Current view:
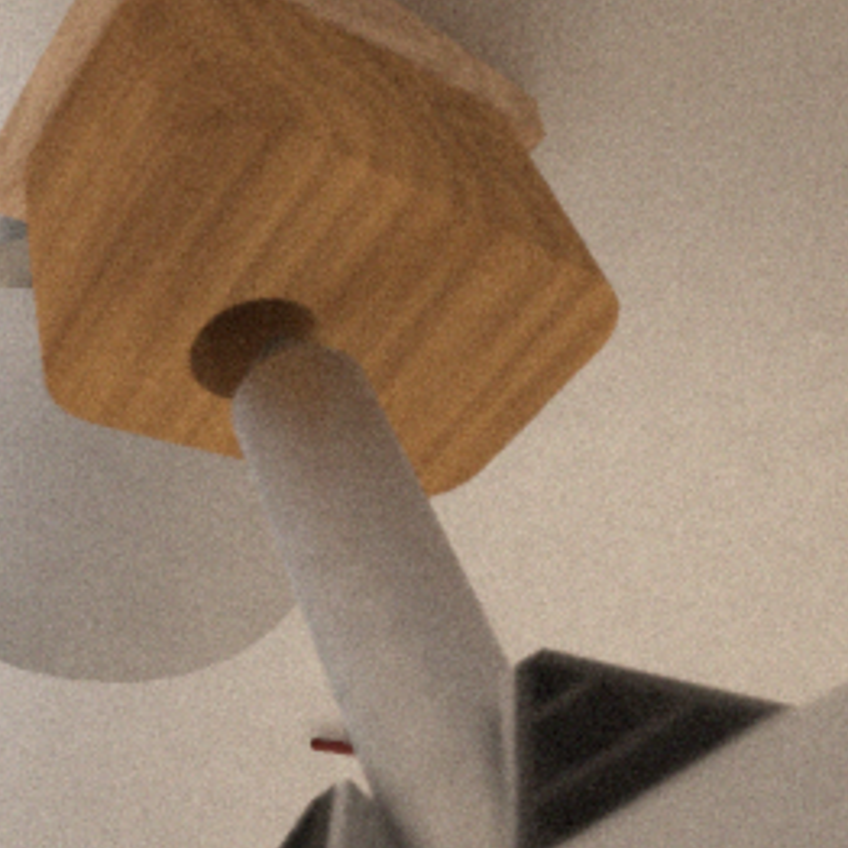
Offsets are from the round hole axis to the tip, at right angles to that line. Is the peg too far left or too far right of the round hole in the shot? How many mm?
Right, 2 mm
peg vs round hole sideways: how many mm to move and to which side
2 mm, left
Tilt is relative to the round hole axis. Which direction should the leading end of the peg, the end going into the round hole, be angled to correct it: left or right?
right
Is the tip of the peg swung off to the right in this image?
No.
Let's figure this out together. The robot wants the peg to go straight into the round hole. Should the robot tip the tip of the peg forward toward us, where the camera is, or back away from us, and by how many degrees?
Forward toward us, 4 degrees.
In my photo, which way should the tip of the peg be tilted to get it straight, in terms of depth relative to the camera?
Toward the camera
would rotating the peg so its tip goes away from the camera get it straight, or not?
no
